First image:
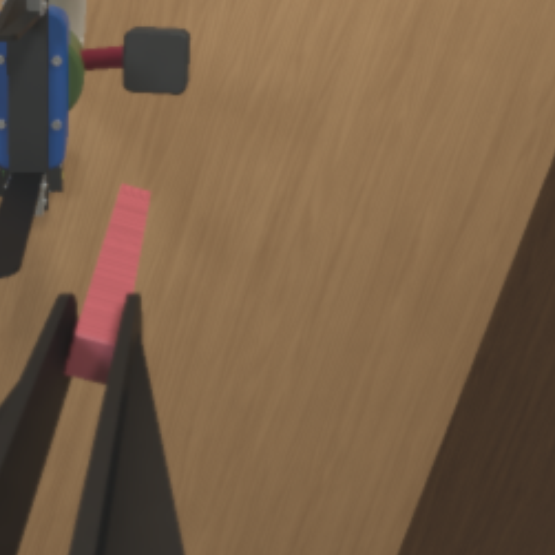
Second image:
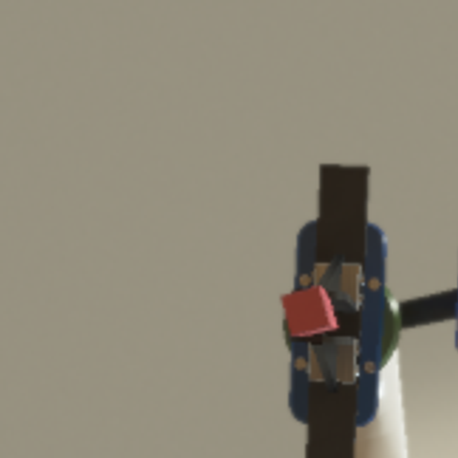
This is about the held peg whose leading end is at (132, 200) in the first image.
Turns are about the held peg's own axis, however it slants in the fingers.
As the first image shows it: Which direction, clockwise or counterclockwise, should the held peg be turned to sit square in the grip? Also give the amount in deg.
18° counterclockwise
